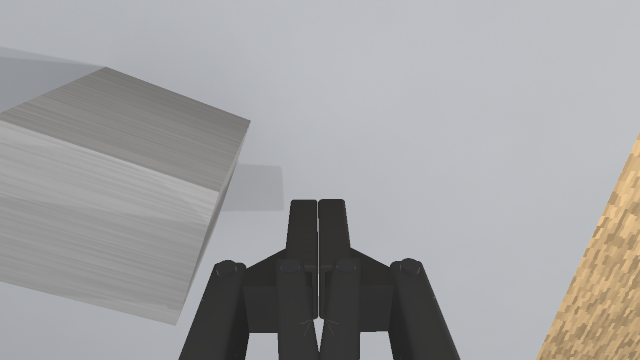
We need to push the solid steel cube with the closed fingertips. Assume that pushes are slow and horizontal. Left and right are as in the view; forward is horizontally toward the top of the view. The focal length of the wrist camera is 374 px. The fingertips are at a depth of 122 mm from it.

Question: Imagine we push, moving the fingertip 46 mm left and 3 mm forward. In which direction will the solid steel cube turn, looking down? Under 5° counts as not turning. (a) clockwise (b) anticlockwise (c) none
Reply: a

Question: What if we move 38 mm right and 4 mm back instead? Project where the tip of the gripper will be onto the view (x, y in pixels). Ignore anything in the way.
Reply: (432, 231)

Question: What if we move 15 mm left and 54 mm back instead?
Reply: (280, 335)
